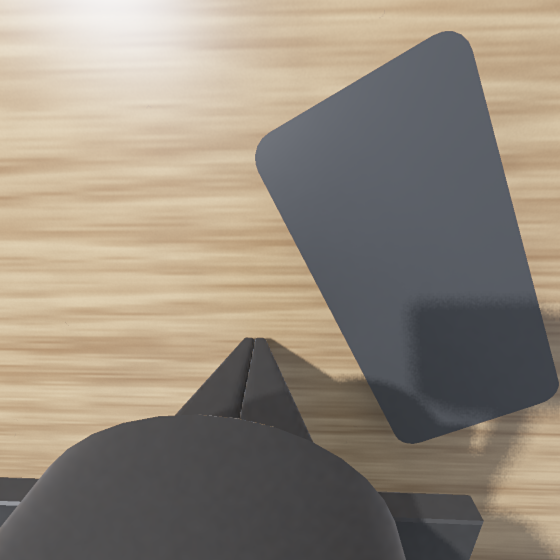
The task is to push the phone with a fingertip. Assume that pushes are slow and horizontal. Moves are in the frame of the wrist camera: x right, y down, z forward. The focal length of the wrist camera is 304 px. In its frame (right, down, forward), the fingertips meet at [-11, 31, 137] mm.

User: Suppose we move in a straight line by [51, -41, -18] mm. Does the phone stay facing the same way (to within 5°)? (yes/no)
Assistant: no
